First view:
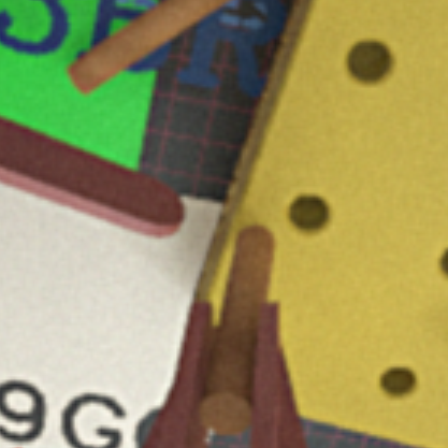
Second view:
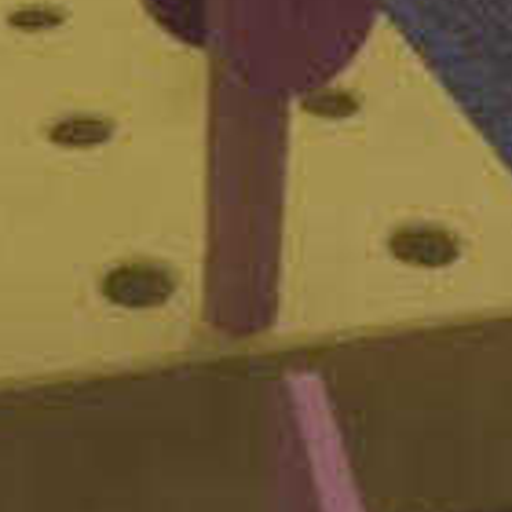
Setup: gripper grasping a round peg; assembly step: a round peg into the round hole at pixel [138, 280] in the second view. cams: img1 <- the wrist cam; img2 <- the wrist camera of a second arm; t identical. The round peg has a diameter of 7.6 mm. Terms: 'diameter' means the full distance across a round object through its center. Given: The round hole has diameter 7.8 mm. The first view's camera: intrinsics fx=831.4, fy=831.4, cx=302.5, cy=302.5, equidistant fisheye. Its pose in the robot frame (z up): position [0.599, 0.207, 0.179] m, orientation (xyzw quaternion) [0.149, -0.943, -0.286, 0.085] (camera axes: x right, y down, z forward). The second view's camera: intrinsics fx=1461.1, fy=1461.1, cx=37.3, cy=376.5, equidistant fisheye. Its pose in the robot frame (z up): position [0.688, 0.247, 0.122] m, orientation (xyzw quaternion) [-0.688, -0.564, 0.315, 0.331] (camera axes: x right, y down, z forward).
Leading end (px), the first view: [255, 242]
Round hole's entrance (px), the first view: [308, 214]
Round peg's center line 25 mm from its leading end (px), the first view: [243, 311]
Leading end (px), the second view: [240, 310]
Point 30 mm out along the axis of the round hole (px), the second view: [135, 17]
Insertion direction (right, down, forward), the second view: [0.05, 0.76, 0.65]
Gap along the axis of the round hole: 0.3 mm
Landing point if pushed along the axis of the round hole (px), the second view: [240, 313]
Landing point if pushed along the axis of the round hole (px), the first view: [255, 241]
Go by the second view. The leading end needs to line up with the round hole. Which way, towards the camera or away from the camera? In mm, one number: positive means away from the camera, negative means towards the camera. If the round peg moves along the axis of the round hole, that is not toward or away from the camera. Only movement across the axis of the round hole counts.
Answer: 5.0
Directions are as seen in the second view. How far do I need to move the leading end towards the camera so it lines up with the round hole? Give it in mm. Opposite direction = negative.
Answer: -5.0
